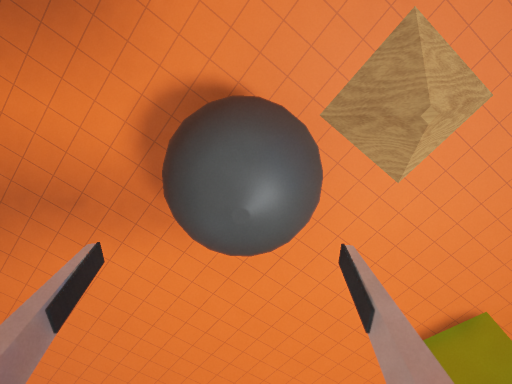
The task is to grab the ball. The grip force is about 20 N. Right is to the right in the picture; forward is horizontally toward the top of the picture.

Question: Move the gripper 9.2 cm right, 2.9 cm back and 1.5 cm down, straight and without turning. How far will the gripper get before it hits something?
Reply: All the way

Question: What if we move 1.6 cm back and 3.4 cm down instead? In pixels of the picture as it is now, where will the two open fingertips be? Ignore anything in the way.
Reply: (139, 236) and (318, 237)
